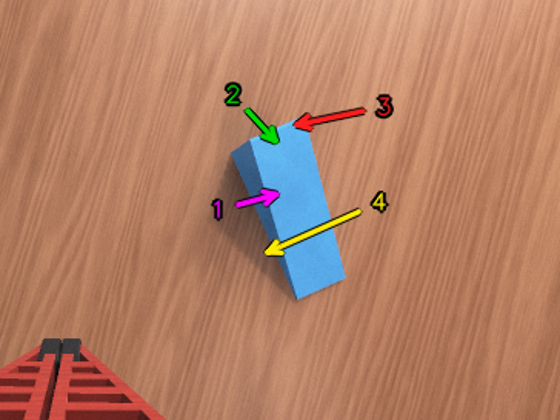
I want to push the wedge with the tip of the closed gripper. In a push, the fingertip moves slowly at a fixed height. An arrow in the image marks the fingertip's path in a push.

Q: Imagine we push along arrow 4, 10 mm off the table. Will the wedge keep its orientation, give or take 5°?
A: No.
